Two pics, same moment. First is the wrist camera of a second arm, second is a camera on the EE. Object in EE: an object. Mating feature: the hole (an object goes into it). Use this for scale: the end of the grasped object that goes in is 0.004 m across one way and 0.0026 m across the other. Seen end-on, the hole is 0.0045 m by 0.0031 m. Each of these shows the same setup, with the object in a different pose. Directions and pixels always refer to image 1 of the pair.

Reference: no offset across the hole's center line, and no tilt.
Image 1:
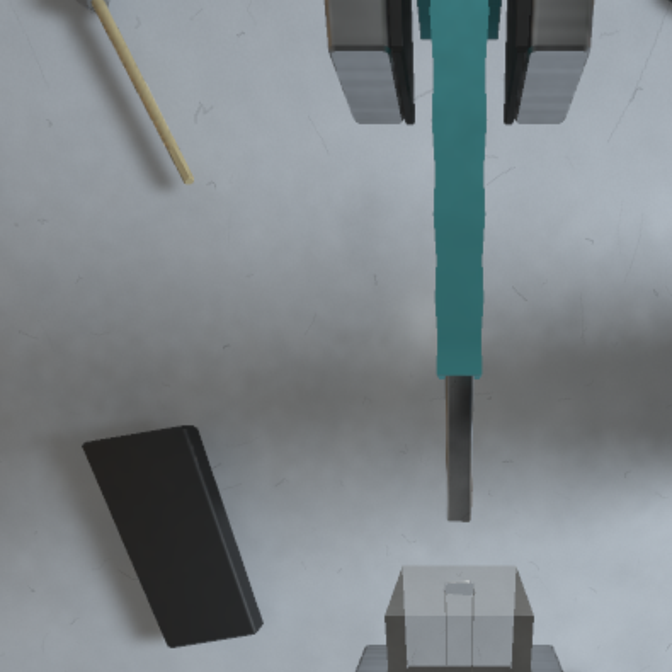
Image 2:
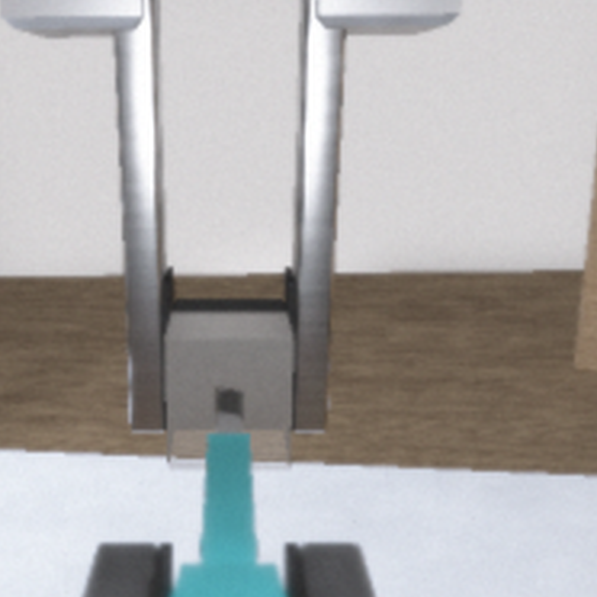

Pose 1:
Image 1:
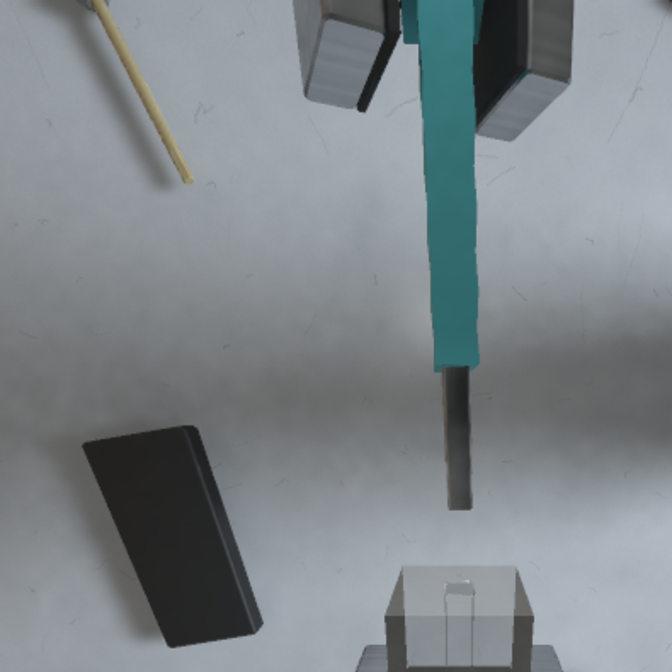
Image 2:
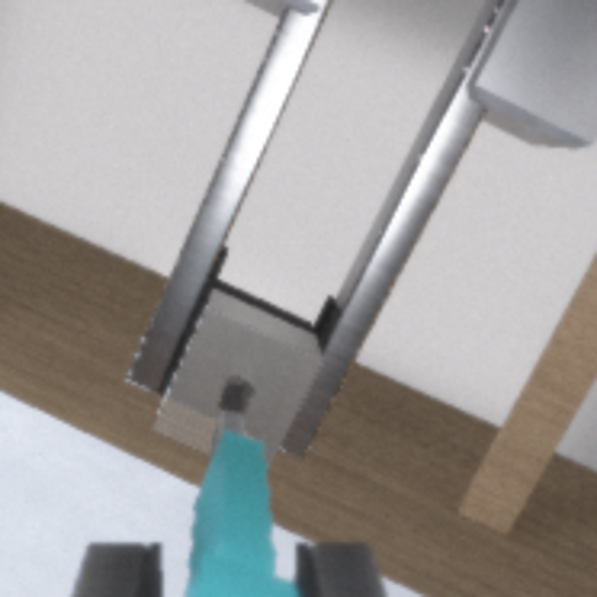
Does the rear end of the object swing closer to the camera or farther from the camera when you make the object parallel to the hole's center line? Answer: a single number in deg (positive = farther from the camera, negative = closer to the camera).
-0.9

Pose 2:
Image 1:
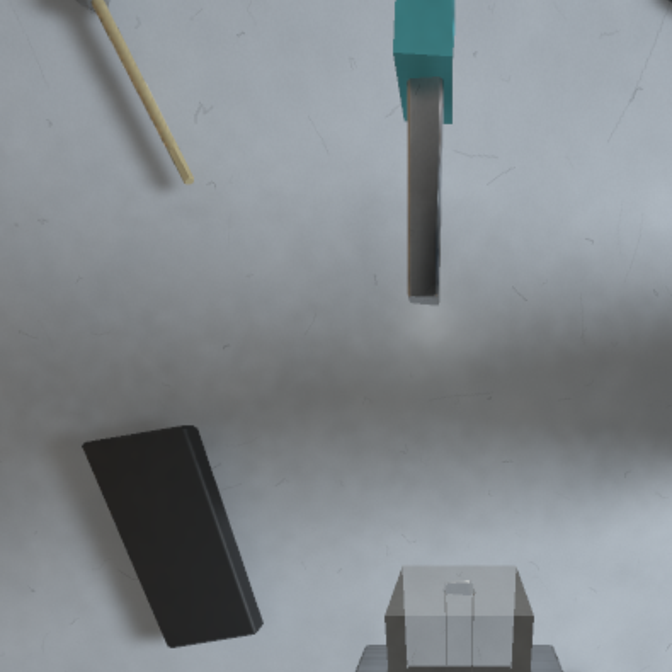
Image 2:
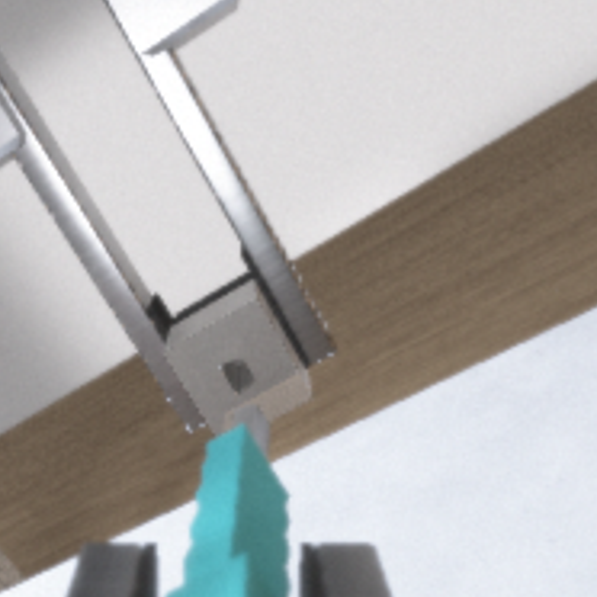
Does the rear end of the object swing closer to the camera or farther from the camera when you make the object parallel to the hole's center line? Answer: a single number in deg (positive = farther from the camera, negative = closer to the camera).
0.1

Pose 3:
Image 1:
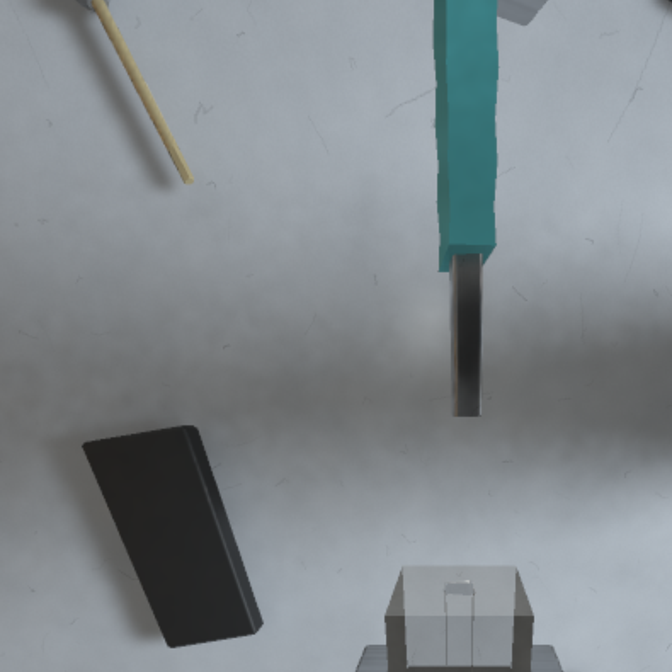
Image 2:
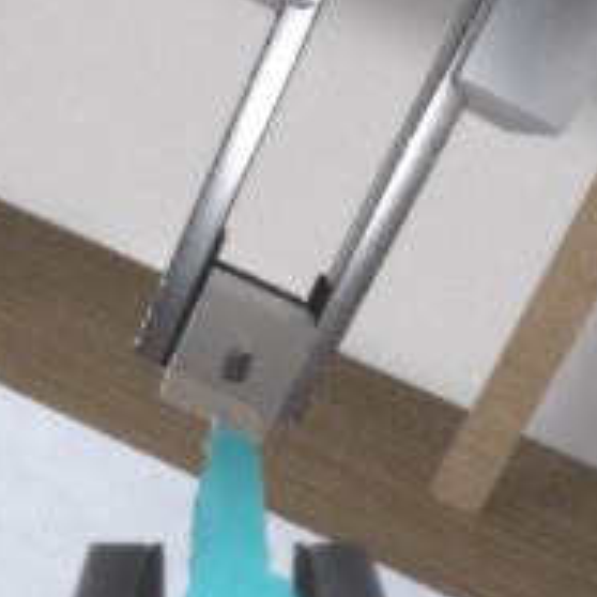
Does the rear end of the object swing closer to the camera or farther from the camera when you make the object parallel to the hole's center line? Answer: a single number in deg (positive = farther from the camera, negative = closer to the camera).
-0.9
